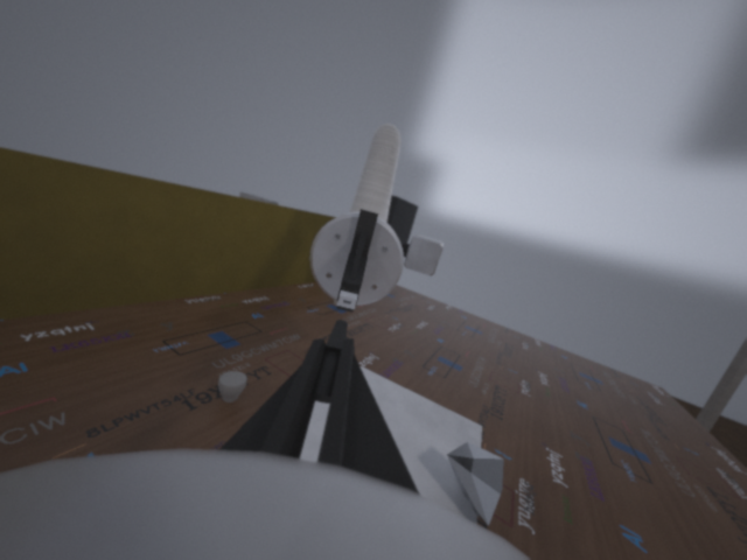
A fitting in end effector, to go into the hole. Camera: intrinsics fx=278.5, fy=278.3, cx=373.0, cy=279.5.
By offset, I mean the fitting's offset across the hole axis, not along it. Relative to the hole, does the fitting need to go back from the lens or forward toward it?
Forward toward the lens, 5.3 mm.
